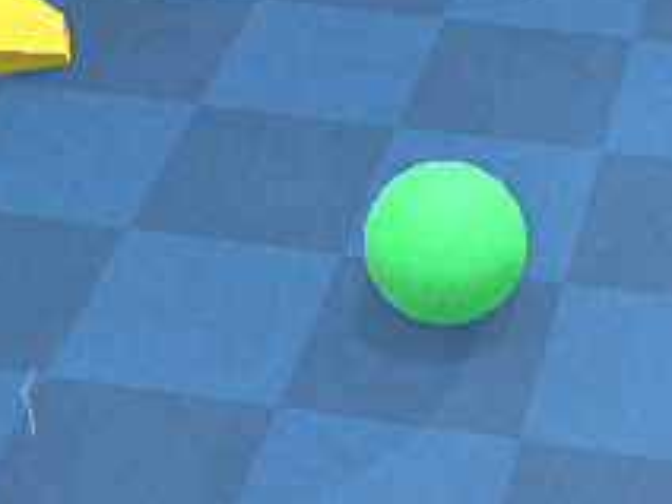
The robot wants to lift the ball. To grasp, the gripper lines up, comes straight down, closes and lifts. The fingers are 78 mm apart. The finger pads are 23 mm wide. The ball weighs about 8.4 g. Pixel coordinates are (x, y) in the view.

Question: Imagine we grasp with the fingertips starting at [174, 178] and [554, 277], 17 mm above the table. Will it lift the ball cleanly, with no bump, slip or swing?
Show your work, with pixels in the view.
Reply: Way in: clear.
The fingers overlap it by 13 mm from their tips.
Width at the pads: 29 mm
Once gripped, the pads press on it about 10° from head-on.
Weight: about 8.4 g
Center of mass: [445, 242], 3 mm horizontally from the middle of where it's gripped
The pads can hold that.
Answer: Yes
